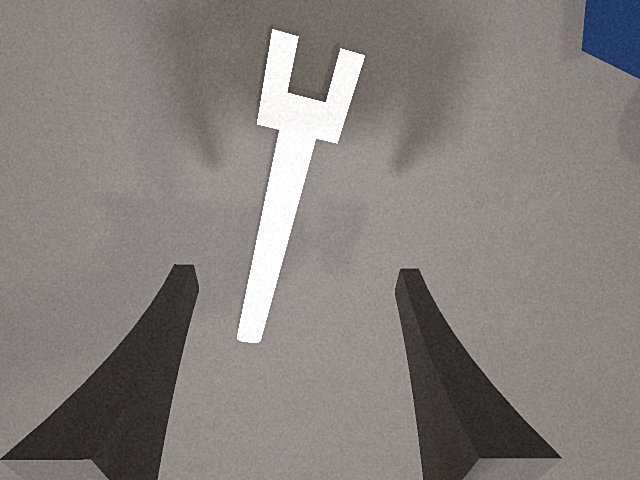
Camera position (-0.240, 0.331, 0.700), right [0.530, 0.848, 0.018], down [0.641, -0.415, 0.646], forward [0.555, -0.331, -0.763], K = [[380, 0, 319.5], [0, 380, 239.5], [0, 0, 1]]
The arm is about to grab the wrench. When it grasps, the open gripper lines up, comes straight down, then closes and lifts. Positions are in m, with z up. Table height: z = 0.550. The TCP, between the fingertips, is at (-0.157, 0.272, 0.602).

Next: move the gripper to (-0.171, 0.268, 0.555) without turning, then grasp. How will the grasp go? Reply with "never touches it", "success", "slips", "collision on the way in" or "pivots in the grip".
success

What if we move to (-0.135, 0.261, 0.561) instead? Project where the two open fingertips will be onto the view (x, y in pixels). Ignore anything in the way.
(231, 251) and (381, 254)

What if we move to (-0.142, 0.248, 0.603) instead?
(178, 323) and (360, 325)

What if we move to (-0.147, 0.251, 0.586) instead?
(186, 282) and (356, 285)

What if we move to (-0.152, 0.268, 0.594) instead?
(203, 272) and (390, 276)

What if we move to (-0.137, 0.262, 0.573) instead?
(226, 265) and (385, 268)

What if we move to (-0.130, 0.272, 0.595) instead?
(246, 302) and (421, 304)

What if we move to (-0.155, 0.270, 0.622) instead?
(184, 325) and (406, 328)

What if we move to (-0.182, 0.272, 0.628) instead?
(111, 290) and (376, 294)
